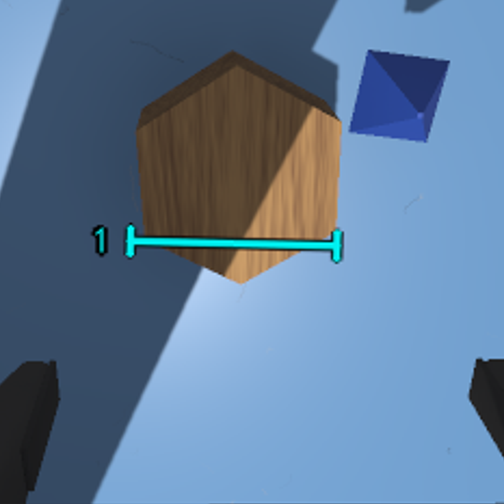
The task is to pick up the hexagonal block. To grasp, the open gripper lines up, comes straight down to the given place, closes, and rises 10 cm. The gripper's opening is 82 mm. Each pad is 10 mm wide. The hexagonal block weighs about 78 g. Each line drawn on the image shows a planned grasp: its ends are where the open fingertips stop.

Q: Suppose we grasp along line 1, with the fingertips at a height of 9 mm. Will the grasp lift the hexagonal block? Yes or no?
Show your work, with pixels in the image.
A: Open fingertips: (130, 241) and (336, 245)
Way in: clear.
The fingers overlap it by 24 mm from their tips.
They meet a corner or a slope.
That's too steep for friction to hold.
Answer: No
